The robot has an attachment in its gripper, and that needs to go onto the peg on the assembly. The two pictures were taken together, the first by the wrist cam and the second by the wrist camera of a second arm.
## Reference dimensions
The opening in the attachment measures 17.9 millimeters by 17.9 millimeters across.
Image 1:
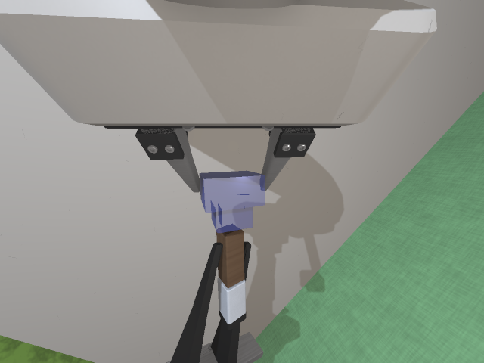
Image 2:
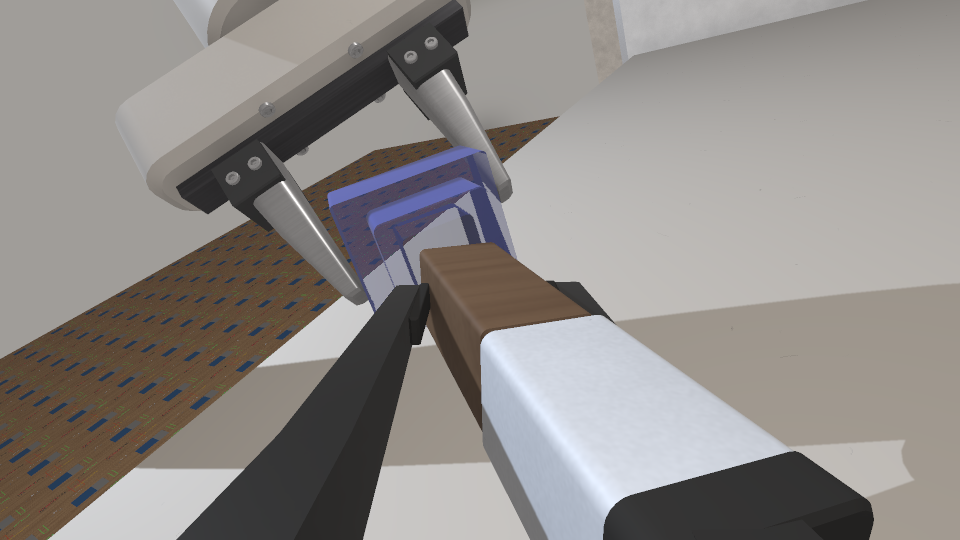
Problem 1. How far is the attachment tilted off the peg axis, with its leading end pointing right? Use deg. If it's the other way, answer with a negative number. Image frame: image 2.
0
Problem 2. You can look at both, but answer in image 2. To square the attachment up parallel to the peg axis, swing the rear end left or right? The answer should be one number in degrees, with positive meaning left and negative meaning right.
0
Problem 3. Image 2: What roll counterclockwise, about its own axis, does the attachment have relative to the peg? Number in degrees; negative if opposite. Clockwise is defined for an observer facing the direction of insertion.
-16
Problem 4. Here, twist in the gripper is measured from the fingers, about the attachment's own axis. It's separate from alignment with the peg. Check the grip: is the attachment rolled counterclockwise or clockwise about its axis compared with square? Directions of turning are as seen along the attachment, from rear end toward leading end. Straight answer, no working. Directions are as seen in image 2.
Counterclockwise
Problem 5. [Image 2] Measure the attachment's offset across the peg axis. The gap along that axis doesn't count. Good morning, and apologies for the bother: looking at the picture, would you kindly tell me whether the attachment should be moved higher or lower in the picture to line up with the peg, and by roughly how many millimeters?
Lower, by 3 mm
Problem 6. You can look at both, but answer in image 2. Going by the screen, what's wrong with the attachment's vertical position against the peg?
It's high
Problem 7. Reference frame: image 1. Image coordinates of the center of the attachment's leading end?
(231,222)
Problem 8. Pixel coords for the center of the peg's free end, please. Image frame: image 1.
(229,228)
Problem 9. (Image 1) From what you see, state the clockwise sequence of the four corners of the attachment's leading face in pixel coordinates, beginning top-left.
(211,218), (241,214), (254,227), (217,233)
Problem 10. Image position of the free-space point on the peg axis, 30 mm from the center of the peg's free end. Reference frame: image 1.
(228,193)
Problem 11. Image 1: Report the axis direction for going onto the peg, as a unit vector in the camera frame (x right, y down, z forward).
[0.01, 0.99, 0.16]
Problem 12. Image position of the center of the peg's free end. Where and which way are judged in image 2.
(457,280)
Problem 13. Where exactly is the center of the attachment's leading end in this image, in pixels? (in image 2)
(448,260)
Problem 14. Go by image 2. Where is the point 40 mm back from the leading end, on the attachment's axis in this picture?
(417,225)
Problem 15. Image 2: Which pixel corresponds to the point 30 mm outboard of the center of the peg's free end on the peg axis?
(430,248)
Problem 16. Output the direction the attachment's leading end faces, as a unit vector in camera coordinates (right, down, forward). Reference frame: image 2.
[0.30, 0.29, -0.91]
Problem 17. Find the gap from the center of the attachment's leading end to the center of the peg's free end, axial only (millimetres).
6 mm
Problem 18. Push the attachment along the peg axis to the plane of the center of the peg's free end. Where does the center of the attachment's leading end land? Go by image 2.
(455,267)
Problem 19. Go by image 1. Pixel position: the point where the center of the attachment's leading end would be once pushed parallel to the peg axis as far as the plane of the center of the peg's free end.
(231,230)
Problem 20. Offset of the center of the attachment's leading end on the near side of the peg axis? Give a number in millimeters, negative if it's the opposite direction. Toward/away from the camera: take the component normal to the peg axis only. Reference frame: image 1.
3
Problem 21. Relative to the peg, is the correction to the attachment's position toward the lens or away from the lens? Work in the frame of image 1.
Away from the lens
